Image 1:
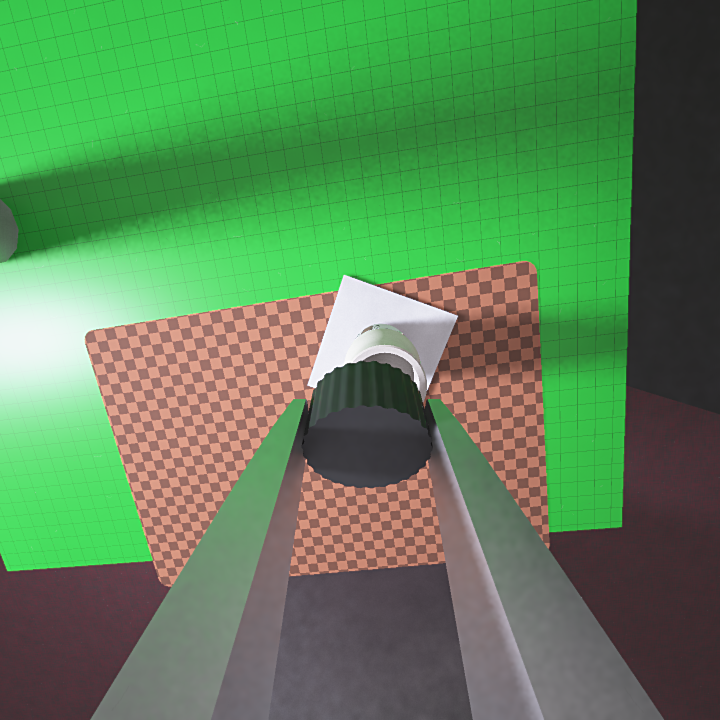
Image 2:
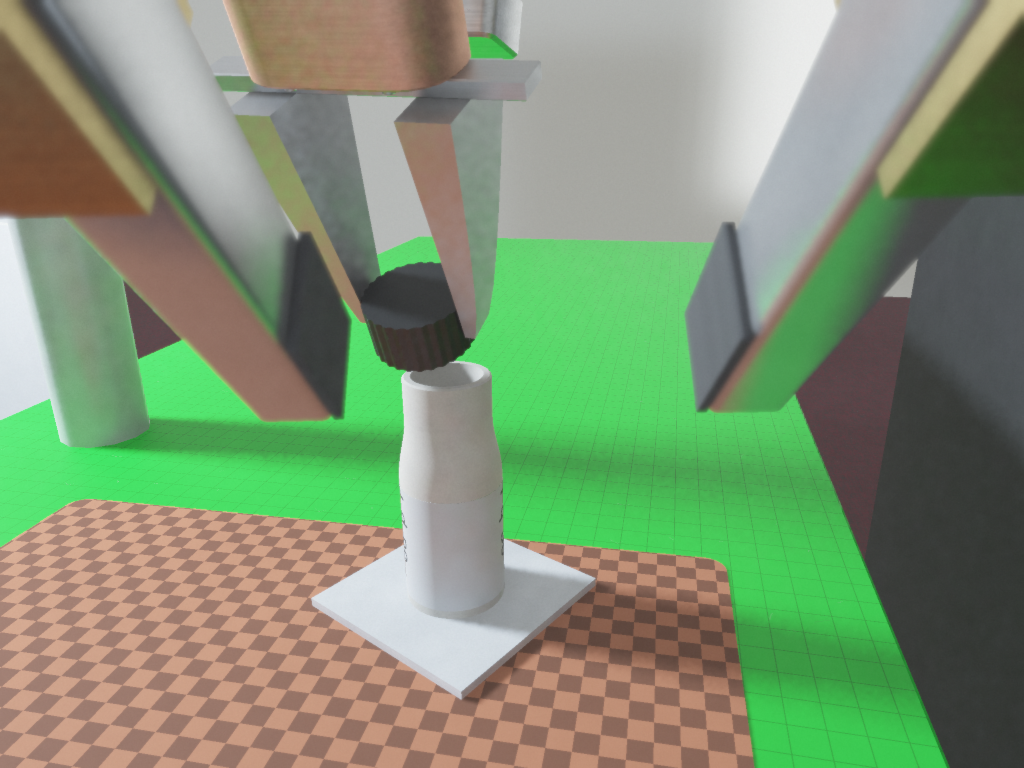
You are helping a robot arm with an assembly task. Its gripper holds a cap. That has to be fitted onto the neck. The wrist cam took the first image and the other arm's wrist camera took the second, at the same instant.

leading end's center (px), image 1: (366, 404)
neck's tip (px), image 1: (384, 387)
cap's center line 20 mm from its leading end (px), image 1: (367, 446)
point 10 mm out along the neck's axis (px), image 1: (385, 393)
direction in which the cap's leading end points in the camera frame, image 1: [0.00, -0.58, 0.81]
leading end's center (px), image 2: (425, 336)
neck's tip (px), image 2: (446, 374)
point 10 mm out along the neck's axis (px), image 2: (445, 351)
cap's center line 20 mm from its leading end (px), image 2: (415, 298)
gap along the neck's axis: 16.8 mm
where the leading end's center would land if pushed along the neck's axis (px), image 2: (427, 374)
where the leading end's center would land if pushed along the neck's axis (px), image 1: (367, 392)
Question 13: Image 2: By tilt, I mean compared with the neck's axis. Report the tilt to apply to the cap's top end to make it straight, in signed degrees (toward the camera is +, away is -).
-24°
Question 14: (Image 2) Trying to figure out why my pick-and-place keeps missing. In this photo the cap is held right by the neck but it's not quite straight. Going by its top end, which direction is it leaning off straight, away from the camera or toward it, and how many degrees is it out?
Toward the camera, 24°
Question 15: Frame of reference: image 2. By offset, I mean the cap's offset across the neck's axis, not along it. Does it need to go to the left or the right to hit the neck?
right
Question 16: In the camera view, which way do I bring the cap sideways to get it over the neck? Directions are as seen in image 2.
To the right
